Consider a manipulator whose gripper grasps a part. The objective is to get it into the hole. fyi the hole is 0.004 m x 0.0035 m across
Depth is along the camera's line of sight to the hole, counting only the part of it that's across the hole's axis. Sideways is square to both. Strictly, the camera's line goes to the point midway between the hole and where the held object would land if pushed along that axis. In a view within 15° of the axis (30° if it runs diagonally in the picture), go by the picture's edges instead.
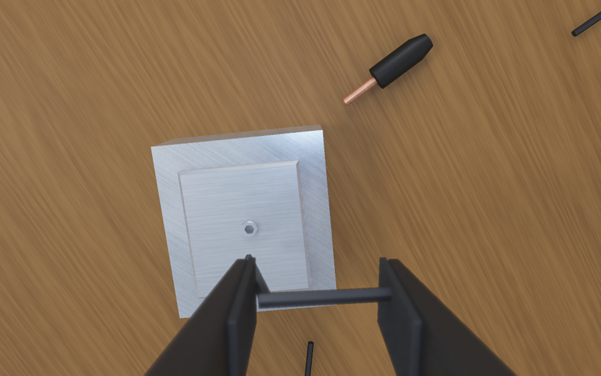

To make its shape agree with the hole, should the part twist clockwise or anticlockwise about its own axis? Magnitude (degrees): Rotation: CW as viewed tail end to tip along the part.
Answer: Unclear from this view: somewhere between 18° clockwise and 14° anticlockwise. I'd look again from closer, or from another side.
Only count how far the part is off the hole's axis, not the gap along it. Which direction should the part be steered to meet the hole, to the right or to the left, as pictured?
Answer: It should be steered to the left.
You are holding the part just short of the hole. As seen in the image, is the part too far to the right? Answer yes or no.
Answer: Yes
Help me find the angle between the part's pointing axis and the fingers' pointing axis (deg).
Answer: 16°
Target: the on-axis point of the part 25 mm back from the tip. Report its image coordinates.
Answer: (252, 265)
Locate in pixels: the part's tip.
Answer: (248, 257)
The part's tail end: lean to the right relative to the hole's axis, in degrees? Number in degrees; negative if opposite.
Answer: 4
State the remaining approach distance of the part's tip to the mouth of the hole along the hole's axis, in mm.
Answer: 13.0 mm
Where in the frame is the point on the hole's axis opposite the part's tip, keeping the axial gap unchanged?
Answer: (244, 239)
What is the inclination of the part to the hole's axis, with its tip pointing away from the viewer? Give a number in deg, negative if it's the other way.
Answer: 18
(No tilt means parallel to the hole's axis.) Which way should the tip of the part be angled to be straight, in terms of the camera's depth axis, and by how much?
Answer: Toward the camera, 18°
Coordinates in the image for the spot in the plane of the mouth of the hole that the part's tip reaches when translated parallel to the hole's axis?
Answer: (252, 246)
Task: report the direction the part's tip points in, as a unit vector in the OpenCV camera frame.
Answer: [-0.16, 0.05, 0.99]
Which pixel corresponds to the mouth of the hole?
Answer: (249, 229)
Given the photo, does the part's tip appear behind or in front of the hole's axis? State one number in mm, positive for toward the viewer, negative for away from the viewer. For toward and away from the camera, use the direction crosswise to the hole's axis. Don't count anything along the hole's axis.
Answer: -6.2
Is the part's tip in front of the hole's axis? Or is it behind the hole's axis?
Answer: Behind
